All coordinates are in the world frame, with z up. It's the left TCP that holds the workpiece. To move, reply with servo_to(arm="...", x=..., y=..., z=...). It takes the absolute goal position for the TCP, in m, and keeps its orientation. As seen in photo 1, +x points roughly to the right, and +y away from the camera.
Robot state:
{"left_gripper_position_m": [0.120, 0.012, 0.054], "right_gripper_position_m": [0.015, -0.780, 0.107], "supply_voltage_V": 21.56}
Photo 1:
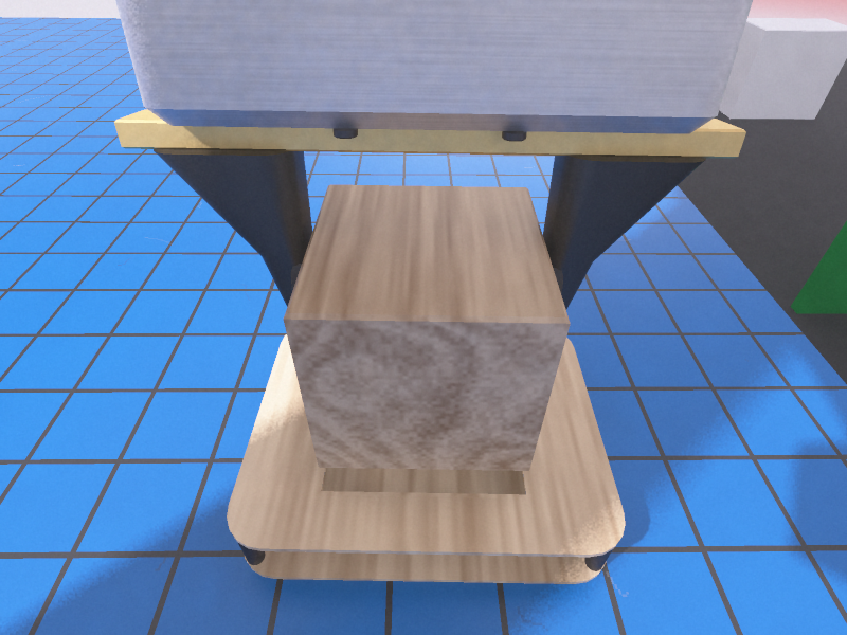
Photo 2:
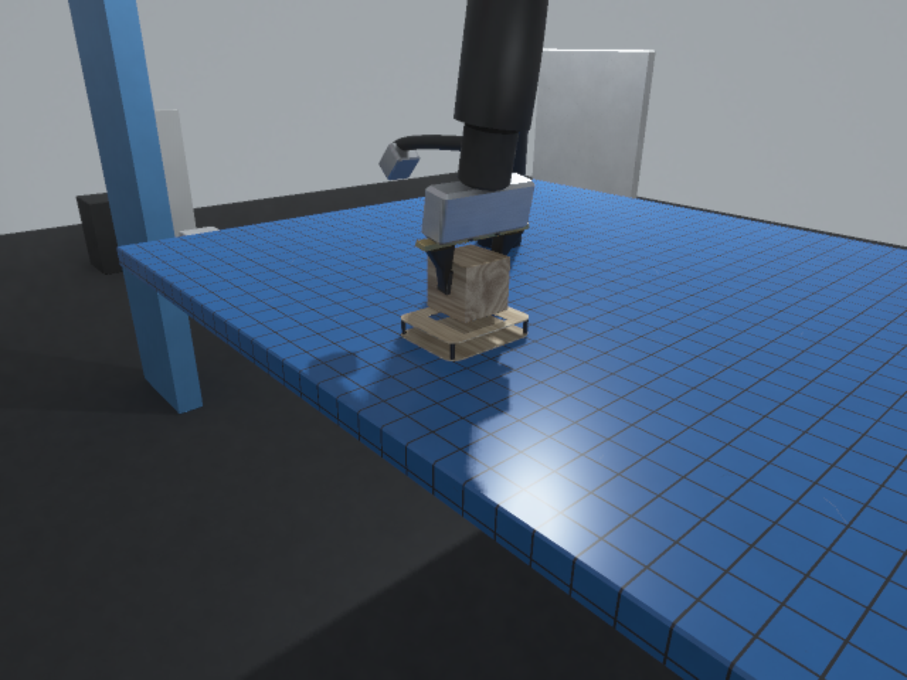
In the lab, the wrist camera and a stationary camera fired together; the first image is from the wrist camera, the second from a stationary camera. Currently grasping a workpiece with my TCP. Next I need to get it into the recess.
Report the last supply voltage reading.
21.56 V

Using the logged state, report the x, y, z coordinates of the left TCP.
[0.120, 0.012, 0.054]

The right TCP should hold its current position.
servo_to(arm="right", x=0.015, y=-0.780, z=0.107)
